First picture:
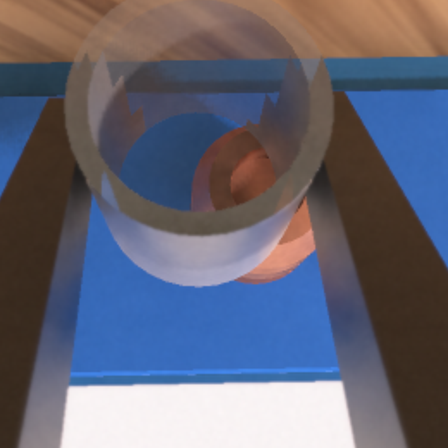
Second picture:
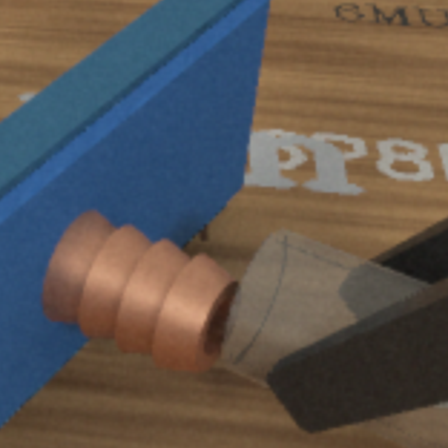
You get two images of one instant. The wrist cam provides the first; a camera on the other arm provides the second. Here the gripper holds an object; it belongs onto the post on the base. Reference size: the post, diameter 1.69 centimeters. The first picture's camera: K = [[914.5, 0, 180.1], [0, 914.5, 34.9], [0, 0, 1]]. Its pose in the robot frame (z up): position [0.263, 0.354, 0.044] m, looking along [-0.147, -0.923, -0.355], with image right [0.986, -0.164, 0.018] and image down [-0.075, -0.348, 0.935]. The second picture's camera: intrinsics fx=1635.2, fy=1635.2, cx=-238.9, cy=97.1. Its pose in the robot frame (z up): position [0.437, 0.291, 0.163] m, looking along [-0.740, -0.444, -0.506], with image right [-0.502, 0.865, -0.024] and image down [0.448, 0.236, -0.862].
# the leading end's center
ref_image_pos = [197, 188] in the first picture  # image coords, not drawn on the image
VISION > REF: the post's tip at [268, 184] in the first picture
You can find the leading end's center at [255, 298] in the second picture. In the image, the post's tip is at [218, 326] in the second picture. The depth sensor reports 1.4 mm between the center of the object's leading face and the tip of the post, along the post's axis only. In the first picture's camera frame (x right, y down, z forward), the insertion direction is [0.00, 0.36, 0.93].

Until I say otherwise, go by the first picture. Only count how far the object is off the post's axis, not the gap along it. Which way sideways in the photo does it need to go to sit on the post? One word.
right
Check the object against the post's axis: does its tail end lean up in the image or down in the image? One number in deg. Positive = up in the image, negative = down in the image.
1
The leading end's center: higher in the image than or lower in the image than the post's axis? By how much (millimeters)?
lower, 1 mm
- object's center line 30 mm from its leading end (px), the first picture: [198, 104]
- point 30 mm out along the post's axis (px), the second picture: [441, 419]
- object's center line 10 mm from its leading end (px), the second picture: [325, 327]
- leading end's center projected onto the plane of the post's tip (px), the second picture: [245, 295]
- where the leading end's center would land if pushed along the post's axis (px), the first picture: [197, 190]
